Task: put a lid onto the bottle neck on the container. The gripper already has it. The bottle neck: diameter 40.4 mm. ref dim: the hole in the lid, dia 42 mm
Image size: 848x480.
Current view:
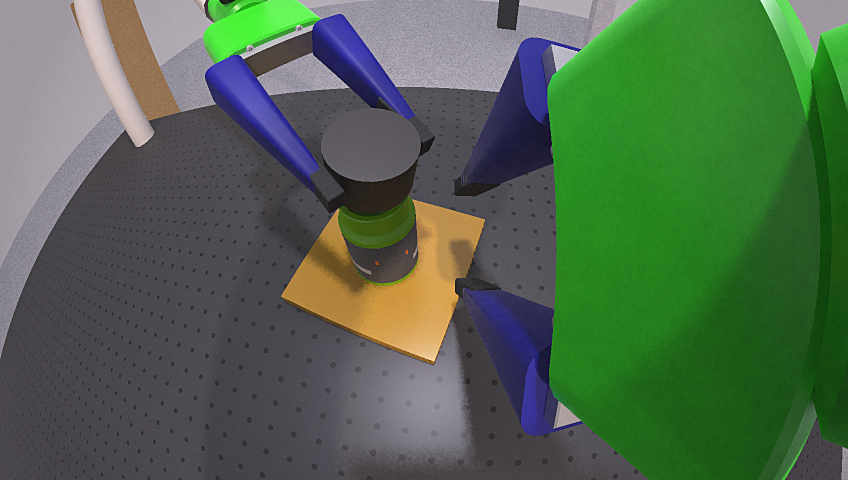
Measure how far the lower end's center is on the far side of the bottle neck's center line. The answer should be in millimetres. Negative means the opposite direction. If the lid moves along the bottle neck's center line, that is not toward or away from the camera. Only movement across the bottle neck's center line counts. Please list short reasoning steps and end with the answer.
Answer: Lower end at (370, 175), bottle neck at (372, 193)
Gap along the axis ≈ 11.5 mm
Pushed straight on, it lands at (373, 190)
Its miss has a component of 2.5 px away from the camera
Scale that way ≈ 1.26 px/mm
Offset = 2.5 / 1.26 = 2.0 mm
So: +2.0
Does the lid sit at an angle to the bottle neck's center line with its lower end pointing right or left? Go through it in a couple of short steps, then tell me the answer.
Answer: Lower end at (370, 175)
20 mm back along its center line: (370, 151)
If it were straight, that would be at (364, 145)
The difference has a component of 4.7 px right
At about 2.08 px/mm, that's 4.7 / 2.08 = 2.3 mm
Its tail end leans asin(2.3 / 20) = 7° that way, so its lower end points left
So: left
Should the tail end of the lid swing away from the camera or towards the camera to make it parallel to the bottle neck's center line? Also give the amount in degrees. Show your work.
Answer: If it were straight, the lid would be seen about 48° from end-on
It's seen about 36° from end-on
Its tail end leans 48 - 36 = 12° towards the camera, so its lower end points away from the camera
So: away, 12°
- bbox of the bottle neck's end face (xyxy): [338, 170, 406, 220]
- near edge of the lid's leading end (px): (377, 212)
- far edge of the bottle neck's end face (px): (367, 171)
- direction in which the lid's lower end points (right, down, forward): [-0.15, 0.41, 0.90]
